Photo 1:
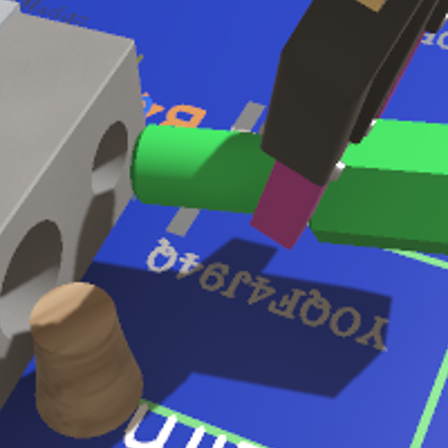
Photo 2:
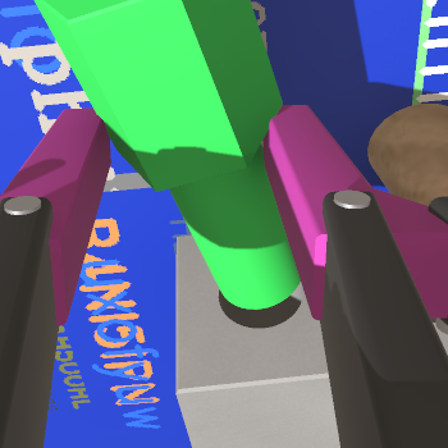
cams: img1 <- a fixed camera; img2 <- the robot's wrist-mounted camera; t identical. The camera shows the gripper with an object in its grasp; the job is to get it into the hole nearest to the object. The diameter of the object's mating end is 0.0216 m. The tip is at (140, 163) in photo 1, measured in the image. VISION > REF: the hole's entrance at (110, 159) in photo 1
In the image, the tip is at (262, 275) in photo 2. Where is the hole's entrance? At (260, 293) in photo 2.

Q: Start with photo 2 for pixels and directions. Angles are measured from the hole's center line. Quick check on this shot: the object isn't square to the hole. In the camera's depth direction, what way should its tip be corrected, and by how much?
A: Toward the camera, 3°
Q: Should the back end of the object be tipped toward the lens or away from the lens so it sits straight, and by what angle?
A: Away from the lens, 3°
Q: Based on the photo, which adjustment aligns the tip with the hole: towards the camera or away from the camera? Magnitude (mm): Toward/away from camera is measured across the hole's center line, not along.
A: 3.3 mm away
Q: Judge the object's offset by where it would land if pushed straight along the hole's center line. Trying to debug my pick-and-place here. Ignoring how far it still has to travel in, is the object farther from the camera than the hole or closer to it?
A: Closer
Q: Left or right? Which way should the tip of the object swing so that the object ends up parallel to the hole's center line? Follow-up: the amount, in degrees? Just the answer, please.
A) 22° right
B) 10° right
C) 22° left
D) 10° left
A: D
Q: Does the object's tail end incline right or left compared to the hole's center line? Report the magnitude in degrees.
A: 10° left
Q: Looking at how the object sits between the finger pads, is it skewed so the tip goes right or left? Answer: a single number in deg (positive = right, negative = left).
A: 18
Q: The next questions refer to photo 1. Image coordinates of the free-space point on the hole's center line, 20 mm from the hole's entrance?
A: (176, 177)
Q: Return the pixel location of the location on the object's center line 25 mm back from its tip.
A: (229, 171)
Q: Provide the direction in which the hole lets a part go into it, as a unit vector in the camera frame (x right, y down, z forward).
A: [-0.93, -0.22, 0.28]
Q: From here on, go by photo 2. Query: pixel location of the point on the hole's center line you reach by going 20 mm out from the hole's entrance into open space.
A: (252, 239)
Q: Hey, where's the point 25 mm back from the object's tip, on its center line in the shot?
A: (233, 209)
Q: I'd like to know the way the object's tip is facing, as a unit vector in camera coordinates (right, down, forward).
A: [0.32, 0.73, 0.60]
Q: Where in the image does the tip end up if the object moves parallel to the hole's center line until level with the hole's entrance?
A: (266, 302)
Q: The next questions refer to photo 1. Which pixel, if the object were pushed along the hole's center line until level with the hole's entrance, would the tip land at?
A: (106, 154)
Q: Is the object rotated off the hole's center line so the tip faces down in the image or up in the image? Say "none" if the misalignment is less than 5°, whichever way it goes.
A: Down
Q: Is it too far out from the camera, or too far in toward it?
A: Too far in toward the camera, 3.3 mm.
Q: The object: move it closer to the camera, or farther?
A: Farther
